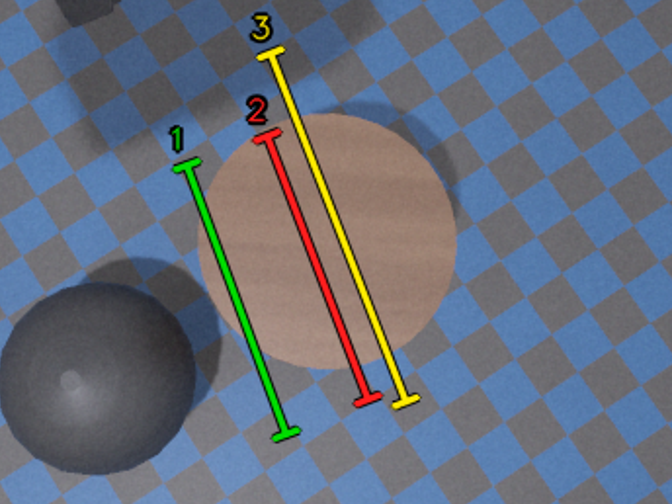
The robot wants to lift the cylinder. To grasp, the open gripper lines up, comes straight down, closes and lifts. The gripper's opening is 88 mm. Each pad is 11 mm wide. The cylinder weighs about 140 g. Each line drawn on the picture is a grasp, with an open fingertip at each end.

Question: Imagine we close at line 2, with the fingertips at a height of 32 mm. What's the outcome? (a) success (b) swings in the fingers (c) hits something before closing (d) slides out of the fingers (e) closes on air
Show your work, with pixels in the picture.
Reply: Open fingertips: (267, 136) and (368, 399)
Way in: clear.
The fingers overlap it by 45 mm from their tips.
Width at the pads: 61 mm
Once gripped, the pads press on it head-on.
Weight: about 140 g
Center of mass: (314, 263), 1 mm horizontally from the middle of where it's gripped
The pads can hold that.
Answer: a
